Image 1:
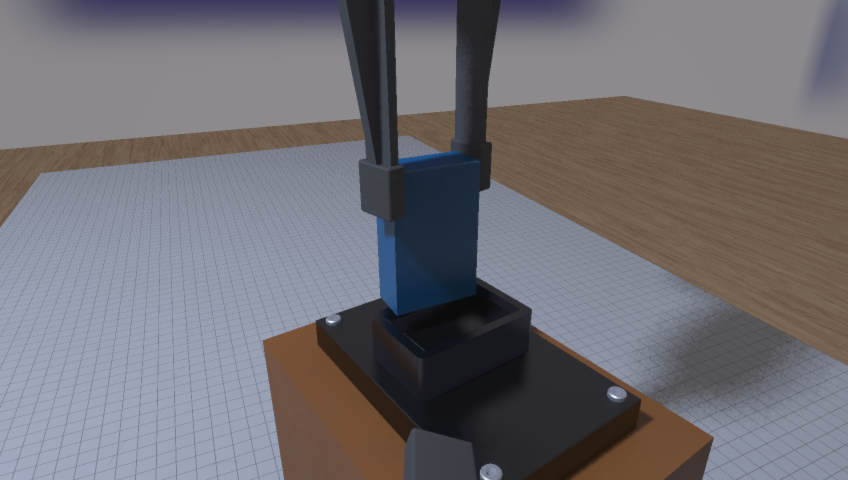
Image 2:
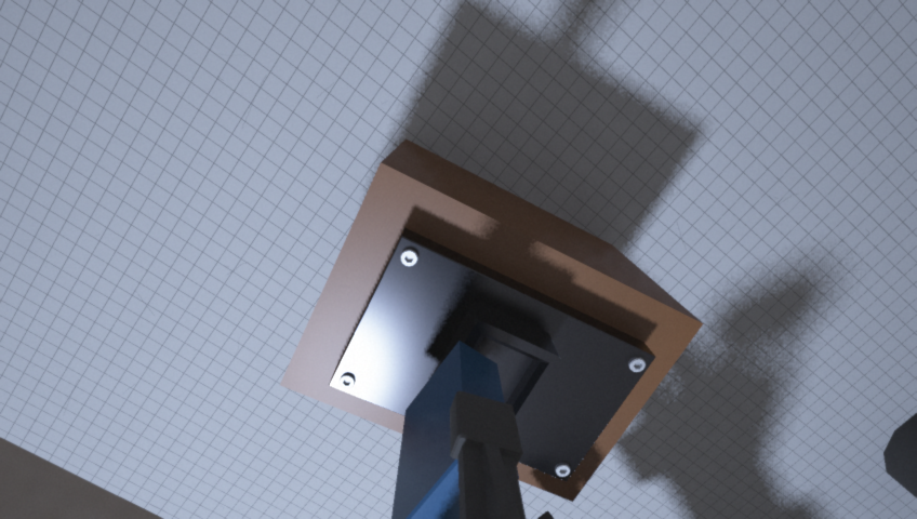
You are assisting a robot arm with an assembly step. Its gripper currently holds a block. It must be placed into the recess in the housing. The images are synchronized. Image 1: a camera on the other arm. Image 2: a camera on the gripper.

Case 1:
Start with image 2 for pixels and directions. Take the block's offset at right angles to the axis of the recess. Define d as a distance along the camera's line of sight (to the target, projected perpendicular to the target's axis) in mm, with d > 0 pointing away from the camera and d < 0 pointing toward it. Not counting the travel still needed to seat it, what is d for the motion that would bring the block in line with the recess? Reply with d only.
5.9

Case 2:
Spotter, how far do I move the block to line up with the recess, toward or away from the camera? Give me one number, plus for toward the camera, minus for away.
-5.9 mm

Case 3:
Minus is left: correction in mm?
11.7 mm

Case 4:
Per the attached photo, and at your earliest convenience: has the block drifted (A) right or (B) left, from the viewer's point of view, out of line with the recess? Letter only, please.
B

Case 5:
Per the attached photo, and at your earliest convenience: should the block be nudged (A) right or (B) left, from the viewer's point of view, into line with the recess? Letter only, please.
A

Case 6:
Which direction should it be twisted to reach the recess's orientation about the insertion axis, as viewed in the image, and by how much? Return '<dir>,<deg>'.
counterclockwise,7.9

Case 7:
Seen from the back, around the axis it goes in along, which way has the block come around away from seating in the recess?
Clockwise

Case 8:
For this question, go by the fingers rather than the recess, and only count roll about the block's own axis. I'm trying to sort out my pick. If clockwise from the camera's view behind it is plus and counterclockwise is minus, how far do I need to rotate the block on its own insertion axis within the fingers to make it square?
-16.3°

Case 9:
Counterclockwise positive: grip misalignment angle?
-16.3°
